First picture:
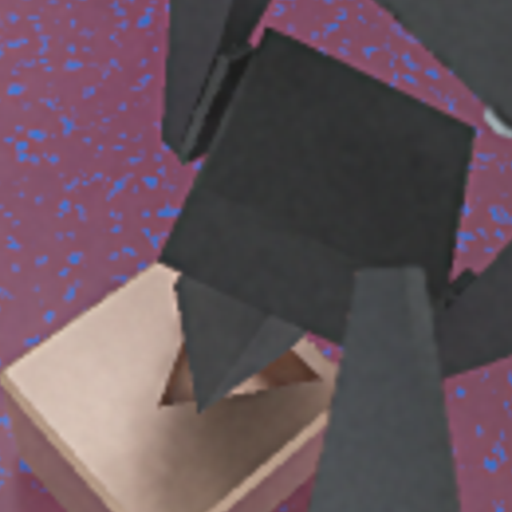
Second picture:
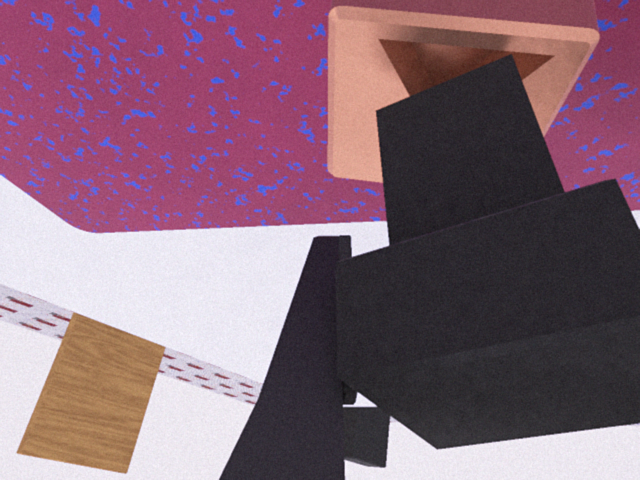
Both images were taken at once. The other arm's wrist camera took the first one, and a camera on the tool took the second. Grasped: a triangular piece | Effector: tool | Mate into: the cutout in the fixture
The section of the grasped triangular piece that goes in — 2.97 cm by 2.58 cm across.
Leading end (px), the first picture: (223, 347)
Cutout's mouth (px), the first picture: (230, 350)
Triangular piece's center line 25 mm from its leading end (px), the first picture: (263, 288)
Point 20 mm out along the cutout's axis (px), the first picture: (241, 301)
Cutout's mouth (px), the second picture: (454, 84)
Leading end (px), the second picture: (451, 110)
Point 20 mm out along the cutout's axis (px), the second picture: (451, 155)
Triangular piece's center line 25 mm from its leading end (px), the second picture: (471, 193)
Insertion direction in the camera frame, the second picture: [0.15, -0.87, 0.47]
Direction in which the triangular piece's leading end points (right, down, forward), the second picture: [0.00, -0.80, 0.59]
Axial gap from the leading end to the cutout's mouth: 0.0048 m
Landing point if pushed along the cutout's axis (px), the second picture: (452, 94)
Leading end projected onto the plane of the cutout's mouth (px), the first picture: (221, 358)
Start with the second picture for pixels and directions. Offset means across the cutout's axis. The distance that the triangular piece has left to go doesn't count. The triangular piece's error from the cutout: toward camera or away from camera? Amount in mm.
Away from camera, 2.9 mm.
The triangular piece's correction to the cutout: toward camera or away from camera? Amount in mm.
Toward camera, 2.9 mm.
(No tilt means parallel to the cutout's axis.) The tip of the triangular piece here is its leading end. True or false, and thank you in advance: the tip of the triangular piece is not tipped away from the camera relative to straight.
False
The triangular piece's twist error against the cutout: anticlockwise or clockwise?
The twist error is anticlockwise.
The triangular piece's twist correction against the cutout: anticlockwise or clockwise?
The twist correction is clockwise.
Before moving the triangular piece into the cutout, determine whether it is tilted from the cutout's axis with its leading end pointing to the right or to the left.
Left
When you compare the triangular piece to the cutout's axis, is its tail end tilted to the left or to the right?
Right
